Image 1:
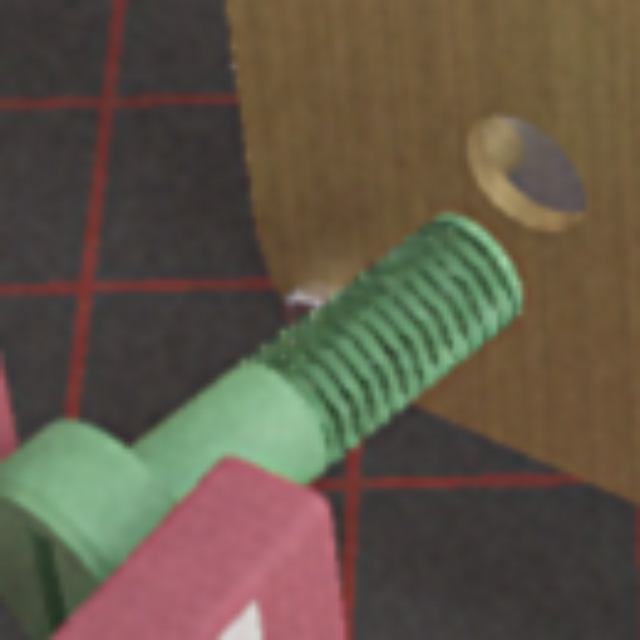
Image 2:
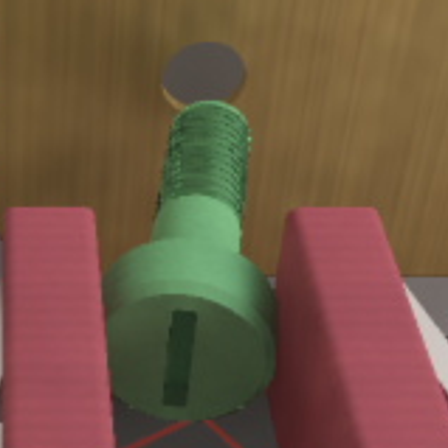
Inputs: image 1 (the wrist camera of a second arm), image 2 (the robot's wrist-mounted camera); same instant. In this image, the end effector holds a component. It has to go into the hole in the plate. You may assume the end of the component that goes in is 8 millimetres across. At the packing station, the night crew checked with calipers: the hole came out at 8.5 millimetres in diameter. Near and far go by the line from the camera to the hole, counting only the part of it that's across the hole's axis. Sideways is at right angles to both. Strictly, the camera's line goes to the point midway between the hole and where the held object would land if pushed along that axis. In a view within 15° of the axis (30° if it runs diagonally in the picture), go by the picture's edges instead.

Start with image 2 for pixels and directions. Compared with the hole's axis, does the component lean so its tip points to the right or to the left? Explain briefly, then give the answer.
Tip at (209, 133)
30 mm back along its center line: (183, 328)
If it were straight, that would be at (252, 328)
The difference has a component of 67.0 px to the left
At about 12.39 px/mm, that's 67.0 / 12.39 = 5.4 mm
Its rear end leans asin(5.4 / 30) = 10° that way, so its tip points to the right
So: right
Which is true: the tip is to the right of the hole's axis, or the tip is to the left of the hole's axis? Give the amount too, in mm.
0.6 mm left
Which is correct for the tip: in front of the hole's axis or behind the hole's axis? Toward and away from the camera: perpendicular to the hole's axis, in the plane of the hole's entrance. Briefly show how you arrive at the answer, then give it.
Image 2: tip at (209, 133), hole at (204, 79)
Image 1: tip at (477, 267), hole at (525, 174)
Let g be the gap along the axis, d the offset away from image 2's camera, and s the offset to the right in image 2
s ≈ -0.6 mm
In image 2 it looks 5.3 mm out along the axis: 0.51 g + 0.86 d = 5.3
In image 1 it looks 6.0 mm out along the axis: 0.8 g + 0.4 d - 0.45 s = 6.0
Solving: g = 5.8 mm, d = 2.7 mm
So: behind
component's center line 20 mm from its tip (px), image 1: (234, 454)
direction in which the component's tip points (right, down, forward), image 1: [0.68, -0.57, 0.46]
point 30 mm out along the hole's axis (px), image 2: (244, 258)
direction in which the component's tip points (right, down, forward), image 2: [0.18, -0.64, 0.74]
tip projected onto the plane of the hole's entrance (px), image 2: (203, 102)
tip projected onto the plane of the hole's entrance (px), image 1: (530, 209)
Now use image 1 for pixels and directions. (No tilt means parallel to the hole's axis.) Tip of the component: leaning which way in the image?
Right
